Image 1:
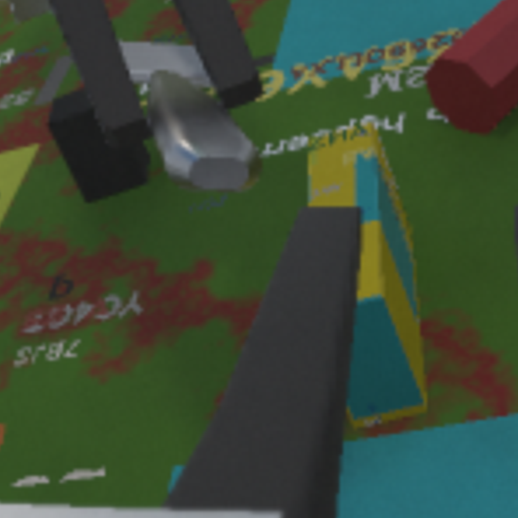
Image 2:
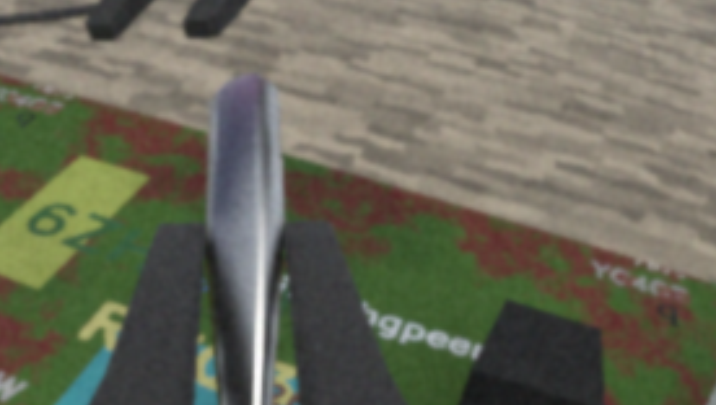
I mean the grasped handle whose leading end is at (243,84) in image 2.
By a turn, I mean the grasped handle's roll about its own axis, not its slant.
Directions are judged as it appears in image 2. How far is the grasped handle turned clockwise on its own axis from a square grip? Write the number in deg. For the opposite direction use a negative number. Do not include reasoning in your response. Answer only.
-23
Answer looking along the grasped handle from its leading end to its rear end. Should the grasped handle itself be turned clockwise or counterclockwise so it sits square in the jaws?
counterclockwise
